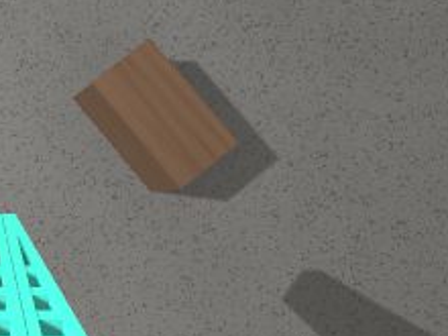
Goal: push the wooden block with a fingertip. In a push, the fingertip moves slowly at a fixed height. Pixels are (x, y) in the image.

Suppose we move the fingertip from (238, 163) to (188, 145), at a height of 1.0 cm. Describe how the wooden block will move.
It slides along with almost no turn.
